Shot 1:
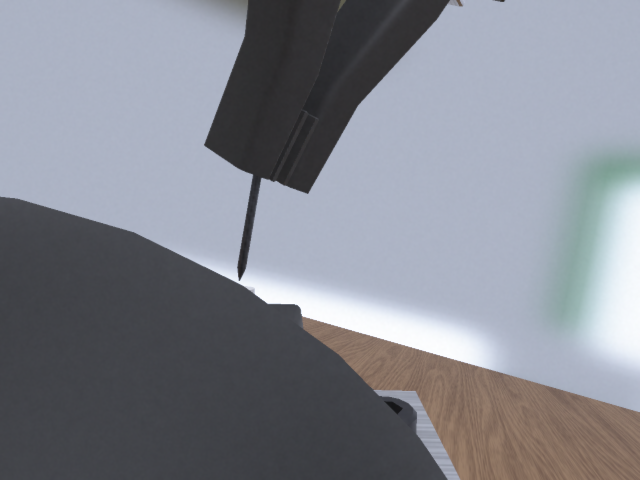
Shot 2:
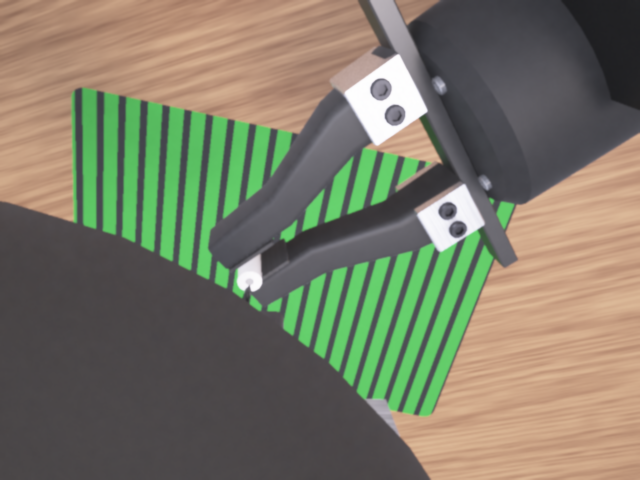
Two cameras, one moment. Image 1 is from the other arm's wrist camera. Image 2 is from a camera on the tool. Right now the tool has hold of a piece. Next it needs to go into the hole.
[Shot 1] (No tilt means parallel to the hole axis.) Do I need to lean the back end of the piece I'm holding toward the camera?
Yes.
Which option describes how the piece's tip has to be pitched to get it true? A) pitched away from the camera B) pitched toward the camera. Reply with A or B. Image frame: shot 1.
A
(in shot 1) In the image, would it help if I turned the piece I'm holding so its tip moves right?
Yes
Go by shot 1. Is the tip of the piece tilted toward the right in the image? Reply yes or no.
no
